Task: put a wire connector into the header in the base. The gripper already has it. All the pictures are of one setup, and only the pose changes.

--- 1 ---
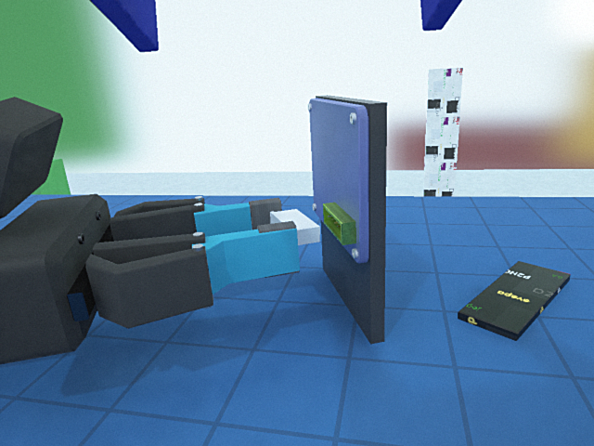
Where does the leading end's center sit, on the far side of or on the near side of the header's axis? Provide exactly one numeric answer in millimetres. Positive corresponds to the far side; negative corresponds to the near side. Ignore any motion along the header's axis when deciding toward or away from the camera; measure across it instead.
9.2
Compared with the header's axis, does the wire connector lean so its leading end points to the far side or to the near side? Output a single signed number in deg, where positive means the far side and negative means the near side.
10
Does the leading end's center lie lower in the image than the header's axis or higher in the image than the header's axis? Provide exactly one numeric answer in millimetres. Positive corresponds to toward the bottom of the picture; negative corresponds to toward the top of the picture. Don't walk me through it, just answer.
-1.0
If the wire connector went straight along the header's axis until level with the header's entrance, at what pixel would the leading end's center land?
(327, 221)

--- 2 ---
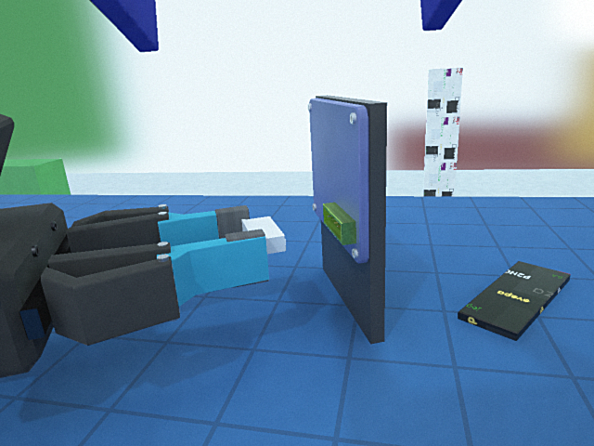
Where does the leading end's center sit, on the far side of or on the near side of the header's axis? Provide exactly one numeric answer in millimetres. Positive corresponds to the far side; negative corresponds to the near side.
6.7
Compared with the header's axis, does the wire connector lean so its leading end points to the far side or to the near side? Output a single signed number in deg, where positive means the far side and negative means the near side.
5
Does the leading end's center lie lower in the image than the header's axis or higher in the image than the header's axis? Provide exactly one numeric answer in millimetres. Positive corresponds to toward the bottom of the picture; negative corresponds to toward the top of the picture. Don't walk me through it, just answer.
1.3
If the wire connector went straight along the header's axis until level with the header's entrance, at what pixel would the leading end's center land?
(329, 225)

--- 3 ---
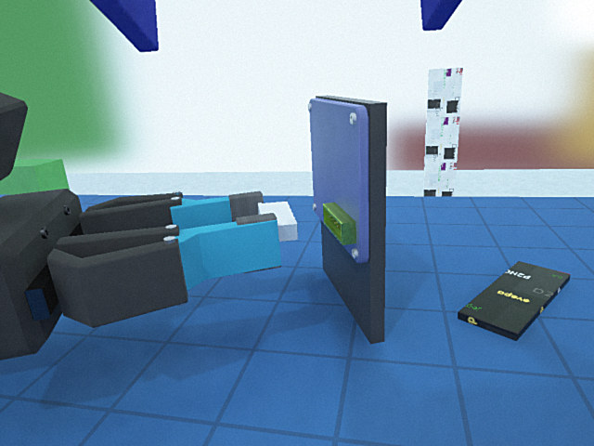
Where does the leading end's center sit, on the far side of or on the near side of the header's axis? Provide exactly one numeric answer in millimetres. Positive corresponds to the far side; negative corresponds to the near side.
-3.8
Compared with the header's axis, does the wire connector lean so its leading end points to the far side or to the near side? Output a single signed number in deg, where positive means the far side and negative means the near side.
-2
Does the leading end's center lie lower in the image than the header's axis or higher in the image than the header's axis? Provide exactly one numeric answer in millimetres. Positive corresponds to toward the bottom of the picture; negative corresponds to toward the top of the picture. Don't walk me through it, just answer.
-4.7
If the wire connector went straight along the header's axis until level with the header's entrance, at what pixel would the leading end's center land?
(332, 214)

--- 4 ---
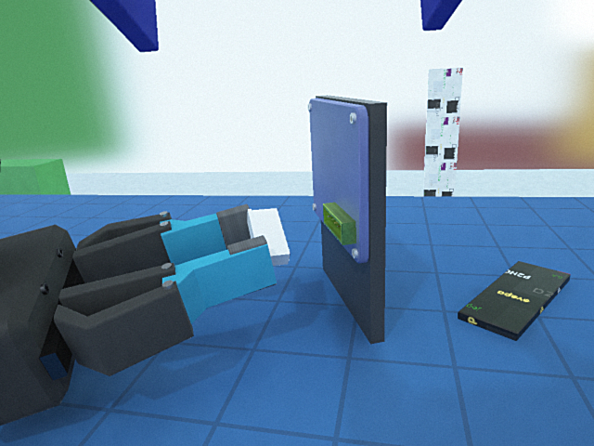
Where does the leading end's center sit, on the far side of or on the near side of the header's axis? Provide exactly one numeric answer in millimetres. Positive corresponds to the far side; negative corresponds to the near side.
4.5
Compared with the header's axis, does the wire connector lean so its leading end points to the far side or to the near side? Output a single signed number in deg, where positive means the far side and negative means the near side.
5
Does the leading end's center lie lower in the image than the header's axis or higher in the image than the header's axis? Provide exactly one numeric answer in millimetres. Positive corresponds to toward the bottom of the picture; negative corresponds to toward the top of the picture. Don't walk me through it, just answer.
3.0
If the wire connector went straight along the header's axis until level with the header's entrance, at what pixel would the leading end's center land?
(330, 228)

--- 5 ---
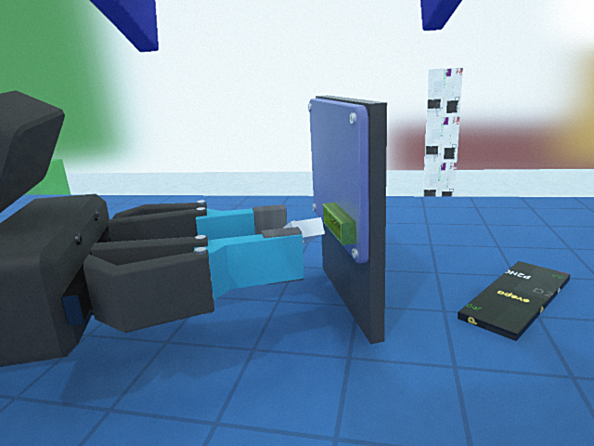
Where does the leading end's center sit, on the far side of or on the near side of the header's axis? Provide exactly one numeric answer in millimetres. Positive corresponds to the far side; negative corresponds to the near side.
1.1
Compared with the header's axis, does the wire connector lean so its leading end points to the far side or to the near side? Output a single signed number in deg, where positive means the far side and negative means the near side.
7
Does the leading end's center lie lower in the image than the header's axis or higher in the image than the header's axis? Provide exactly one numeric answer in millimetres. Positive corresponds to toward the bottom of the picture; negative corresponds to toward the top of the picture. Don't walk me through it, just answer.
3.2
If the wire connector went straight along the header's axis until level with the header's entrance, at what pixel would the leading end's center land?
(332, 229)

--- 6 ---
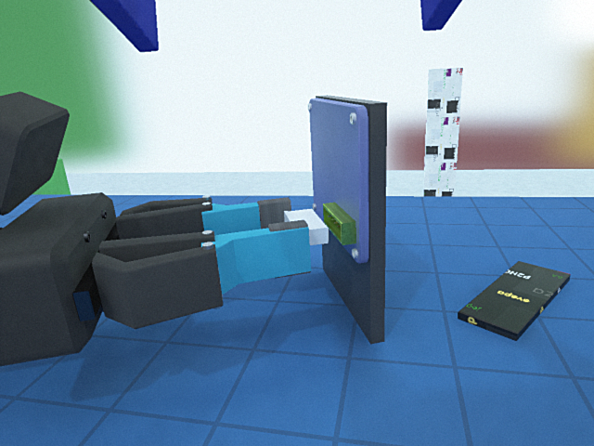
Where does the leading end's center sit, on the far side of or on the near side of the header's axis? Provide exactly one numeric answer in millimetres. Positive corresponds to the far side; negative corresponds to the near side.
0.0
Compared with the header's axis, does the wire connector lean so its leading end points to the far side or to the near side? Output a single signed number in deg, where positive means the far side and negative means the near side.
0
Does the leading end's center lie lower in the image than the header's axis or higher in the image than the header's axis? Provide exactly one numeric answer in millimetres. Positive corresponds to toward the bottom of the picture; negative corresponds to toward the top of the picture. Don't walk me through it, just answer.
0.1
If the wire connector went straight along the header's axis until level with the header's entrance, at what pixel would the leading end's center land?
(331, 223)

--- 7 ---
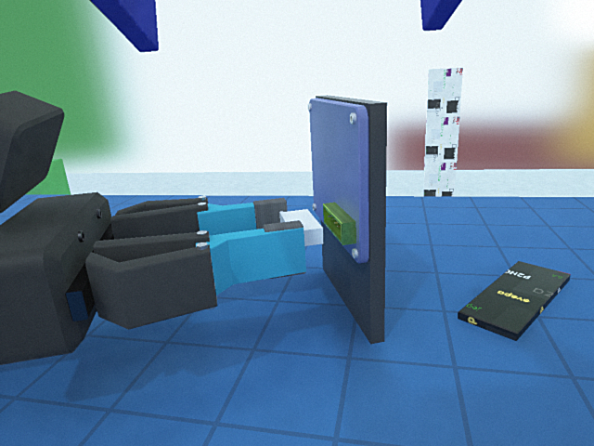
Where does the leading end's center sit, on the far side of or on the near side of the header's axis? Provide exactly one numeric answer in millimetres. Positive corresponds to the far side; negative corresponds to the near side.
0.0
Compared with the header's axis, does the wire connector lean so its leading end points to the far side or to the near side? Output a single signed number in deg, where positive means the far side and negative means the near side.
0
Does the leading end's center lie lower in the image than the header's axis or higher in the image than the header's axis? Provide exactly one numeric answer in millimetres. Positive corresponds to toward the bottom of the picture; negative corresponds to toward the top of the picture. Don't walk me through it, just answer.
0.0
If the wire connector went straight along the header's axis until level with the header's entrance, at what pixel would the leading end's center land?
(331, 223)
